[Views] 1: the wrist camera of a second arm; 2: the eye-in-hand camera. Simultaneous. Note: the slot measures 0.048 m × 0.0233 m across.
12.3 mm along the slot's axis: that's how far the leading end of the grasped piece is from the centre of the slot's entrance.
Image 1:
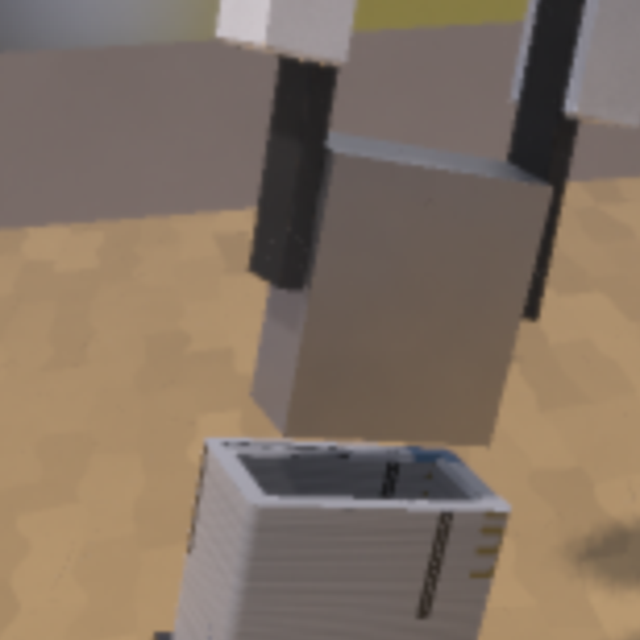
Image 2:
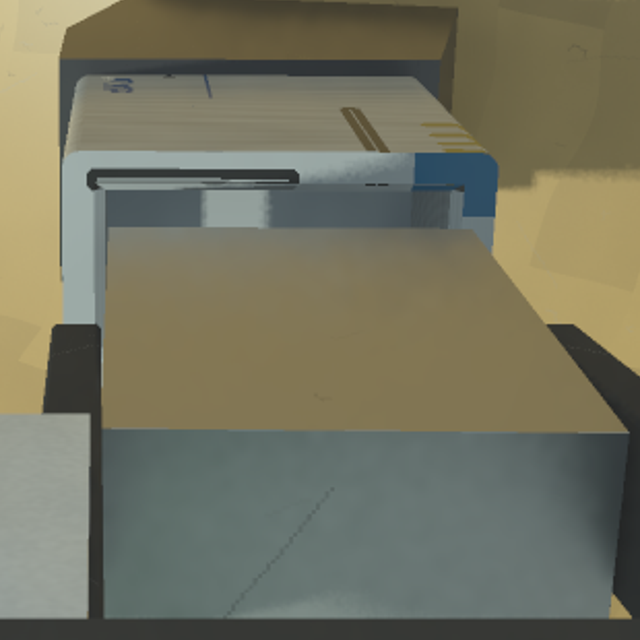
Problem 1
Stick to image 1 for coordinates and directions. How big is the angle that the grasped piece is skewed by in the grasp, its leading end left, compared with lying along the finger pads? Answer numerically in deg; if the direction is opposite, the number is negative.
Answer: -1
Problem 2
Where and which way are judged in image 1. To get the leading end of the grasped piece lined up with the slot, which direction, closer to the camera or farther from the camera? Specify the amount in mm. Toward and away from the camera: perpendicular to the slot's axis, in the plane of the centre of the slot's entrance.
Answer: 0 mm
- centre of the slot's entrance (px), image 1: [359, 474]
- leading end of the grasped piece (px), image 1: [371, 421]
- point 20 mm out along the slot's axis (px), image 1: [376, 387]
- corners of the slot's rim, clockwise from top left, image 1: [236, 448], [436, 457], [479, 499], [269, 493]
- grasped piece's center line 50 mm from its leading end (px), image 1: [419, 191]
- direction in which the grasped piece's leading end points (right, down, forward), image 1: [-0.23, 0.90, 0.38]
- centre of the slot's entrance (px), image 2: [275, 272]
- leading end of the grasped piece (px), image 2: [286, 307]
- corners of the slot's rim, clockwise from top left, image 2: [104, 192], [453, 194], [442, 351], [104, 348]
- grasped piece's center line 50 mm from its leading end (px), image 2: [345, 502]
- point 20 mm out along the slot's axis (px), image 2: [292, 328]
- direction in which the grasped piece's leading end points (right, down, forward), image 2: [0.02, -0.26, 0.97]
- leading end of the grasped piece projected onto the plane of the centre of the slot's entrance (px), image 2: [276, 274]
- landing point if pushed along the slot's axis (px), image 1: [360, 474]
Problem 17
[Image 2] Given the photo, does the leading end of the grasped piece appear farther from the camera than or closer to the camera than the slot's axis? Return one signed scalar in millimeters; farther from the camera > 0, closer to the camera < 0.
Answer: 0
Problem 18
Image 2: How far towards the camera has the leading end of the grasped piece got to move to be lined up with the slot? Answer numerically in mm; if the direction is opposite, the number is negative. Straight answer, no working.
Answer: 0
